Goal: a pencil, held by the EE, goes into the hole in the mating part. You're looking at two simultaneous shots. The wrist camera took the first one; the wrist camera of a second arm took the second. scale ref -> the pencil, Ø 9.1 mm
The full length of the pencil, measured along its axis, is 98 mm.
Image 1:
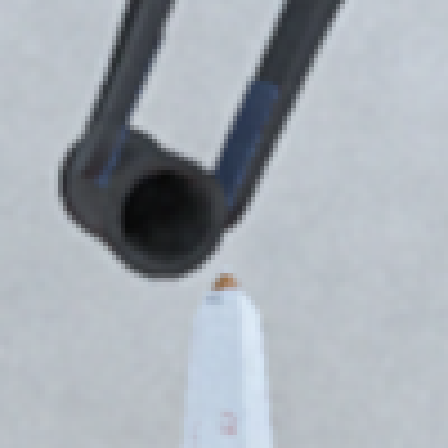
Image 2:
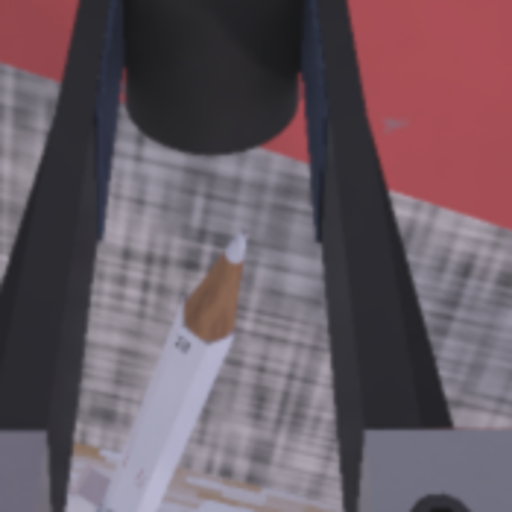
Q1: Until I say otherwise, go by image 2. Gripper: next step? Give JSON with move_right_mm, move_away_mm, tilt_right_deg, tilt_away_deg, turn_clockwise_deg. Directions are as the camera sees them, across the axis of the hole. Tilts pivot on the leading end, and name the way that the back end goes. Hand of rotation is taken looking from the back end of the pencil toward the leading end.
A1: {"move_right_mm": -4.7, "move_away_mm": -2.8, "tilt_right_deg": 13, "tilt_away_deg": -11, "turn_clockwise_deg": 0}
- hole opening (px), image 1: [167, 218]
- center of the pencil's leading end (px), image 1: [225, 271]
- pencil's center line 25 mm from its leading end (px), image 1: [226, 330]
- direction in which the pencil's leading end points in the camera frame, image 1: [0.00, -0.31, 0.95]
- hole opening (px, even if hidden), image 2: [212, 97]
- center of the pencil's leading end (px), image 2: [243, 232]
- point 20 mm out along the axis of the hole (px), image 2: [209, 219]
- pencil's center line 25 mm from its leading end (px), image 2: [201, 334]
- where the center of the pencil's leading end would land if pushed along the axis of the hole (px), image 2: [248, 84]
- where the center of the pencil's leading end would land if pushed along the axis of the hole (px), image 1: [185, 241]
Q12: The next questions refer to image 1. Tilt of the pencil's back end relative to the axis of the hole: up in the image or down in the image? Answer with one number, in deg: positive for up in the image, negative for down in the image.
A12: -5
